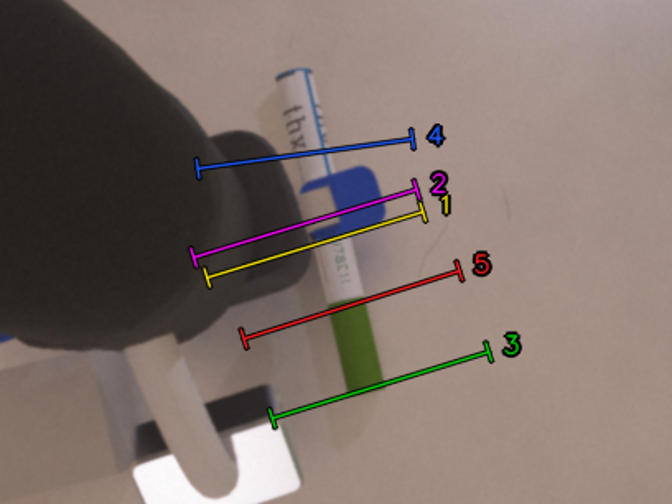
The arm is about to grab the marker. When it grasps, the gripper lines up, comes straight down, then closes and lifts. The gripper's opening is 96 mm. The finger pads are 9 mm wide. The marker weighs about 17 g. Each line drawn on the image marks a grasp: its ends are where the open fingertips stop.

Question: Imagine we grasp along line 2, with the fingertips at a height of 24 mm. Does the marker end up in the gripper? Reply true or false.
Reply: false
